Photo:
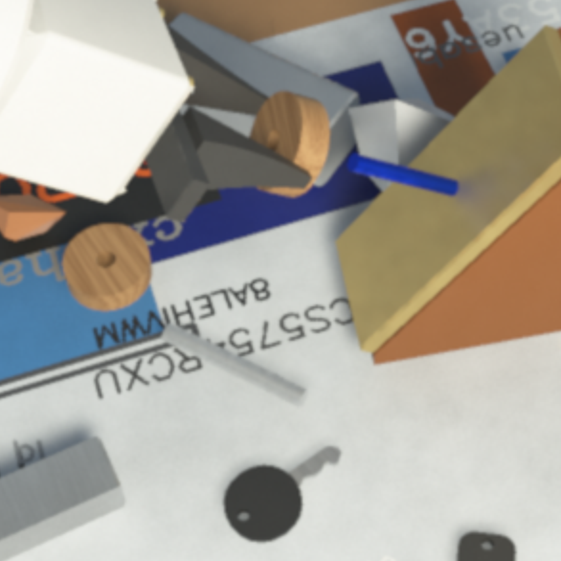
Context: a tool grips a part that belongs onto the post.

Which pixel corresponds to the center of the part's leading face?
(301, 147)
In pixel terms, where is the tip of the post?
(353, 162)
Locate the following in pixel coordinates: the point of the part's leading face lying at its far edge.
(277, 141)
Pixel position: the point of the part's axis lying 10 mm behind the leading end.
(275, 140)
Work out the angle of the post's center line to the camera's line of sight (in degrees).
57.1°
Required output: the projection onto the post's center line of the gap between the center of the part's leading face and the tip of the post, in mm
20.4 mm
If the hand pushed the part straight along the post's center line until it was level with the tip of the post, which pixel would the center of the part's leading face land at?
(354, 160)
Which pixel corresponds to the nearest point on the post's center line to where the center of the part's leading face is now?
(300, 148)
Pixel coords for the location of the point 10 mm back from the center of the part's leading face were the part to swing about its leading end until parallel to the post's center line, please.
(274, 140)
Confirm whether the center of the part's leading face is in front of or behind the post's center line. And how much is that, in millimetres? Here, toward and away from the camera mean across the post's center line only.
In front, 0.3 mm
